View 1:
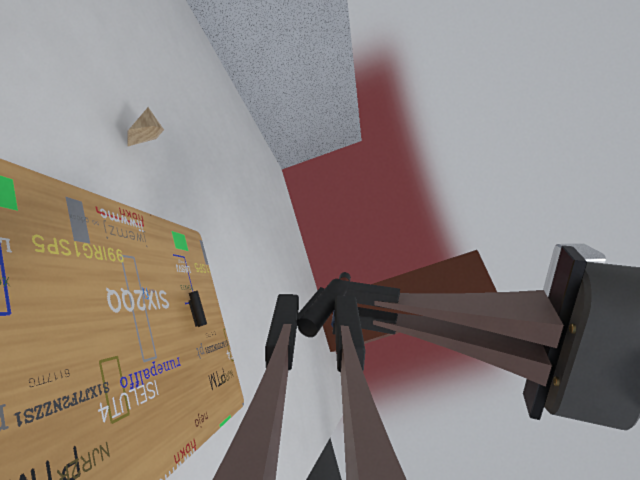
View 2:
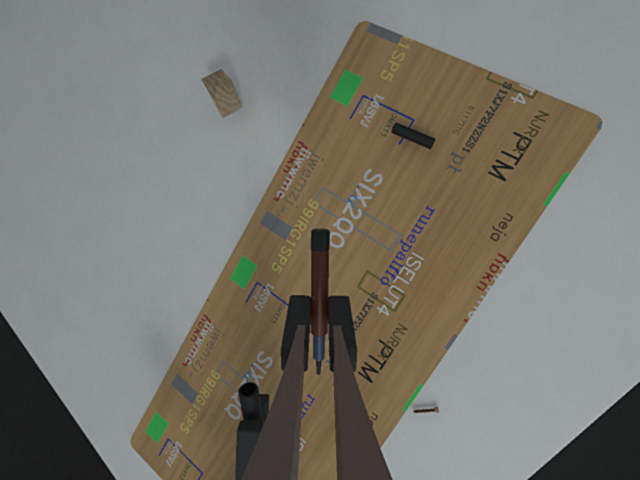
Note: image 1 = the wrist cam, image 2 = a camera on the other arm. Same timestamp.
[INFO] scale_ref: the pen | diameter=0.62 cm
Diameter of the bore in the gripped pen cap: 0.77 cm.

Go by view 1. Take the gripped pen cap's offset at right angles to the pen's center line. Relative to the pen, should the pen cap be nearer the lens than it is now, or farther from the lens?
Farther
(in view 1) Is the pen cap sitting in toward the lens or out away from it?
in
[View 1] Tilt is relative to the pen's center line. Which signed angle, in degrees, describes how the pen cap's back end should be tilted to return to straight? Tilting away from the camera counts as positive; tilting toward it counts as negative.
-5°
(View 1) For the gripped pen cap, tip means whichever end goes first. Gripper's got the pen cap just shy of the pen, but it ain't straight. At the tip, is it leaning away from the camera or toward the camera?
Toward
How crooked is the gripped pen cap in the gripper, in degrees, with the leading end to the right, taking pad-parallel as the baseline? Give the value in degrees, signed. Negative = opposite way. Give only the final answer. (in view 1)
24
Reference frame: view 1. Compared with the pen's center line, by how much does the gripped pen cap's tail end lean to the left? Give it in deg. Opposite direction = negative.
15
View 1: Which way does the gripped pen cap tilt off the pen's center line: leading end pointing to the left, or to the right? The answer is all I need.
Right
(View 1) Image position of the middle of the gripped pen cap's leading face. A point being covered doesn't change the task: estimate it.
[338, 286]
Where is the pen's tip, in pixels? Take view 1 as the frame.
[334, 333]
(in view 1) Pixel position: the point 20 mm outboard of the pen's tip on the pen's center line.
[329, 356]
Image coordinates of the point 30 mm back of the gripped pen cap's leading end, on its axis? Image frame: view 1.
[314, 318]
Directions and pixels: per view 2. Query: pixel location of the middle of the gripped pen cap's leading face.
[248, 389]
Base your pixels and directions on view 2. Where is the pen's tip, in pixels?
[318, 374]
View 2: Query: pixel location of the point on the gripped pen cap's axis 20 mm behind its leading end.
[252, 417]
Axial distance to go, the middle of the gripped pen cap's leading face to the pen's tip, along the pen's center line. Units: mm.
7 mm
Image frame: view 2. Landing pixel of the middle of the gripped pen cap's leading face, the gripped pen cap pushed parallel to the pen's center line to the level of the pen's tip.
[247, 376]
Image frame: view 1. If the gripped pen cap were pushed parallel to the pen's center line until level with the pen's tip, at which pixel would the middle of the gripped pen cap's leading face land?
[340, 280]
